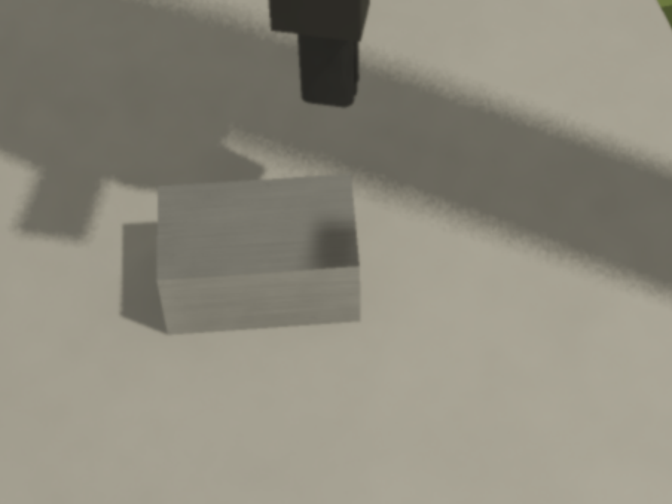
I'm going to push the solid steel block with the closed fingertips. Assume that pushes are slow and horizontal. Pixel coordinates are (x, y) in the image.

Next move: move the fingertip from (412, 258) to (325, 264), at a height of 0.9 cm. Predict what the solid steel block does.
It slides along with almost no turn.
